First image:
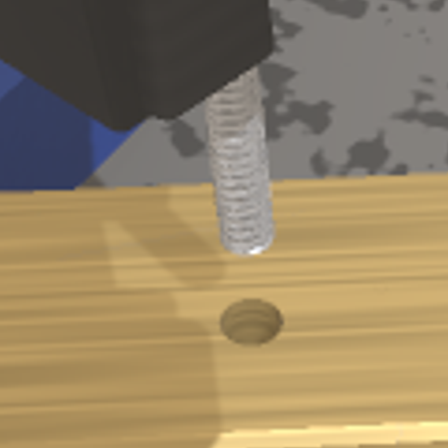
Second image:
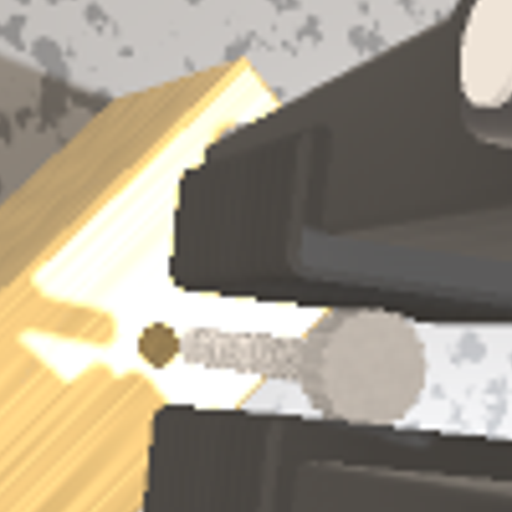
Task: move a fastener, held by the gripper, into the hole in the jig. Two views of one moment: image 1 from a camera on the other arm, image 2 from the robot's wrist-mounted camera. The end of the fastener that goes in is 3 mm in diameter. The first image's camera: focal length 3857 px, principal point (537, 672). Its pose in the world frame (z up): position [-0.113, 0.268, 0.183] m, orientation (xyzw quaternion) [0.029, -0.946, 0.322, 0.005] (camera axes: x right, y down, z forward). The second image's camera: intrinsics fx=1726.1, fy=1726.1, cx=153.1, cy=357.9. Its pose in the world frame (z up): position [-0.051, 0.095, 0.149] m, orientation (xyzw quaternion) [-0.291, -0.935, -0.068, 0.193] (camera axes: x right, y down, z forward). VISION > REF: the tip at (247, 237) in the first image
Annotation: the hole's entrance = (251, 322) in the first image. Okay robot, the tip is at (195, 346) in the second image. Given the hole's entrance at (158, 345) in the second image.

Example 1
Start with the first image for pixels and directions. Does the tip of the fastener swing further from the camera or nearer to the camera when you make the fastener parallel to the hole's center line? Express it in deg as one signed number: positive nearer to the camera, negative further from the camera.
0.9
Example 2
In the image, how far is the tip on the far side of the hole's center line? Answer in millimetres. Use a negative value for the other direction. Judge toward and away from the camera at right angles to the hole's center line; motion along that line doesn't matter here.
-0.1
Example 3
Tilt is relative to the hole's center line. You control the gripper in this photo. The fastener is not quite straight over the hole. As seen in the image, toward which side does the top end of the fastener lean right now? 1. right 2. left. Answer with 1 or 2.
2
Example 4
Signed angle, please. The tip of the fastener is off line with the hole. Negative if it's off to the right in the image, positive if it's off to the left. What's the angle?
-2.6°
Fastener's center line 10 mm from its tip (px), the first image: (232, 102)
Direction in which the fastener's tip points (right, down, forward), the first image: [0.01, 0.59, 0.80]
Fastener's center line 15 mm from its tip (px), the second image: (288, 358)
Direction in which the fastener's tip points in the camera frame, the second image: [-0.38, -0.06, 0.92]
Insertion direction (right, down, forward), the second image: [-0.40, -0.02, 0.92]
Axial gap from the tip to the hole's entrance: 6.7 mm
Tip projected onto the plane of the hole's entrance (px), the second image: (159, 345)
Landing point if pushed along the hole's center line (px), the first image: (251, 322)
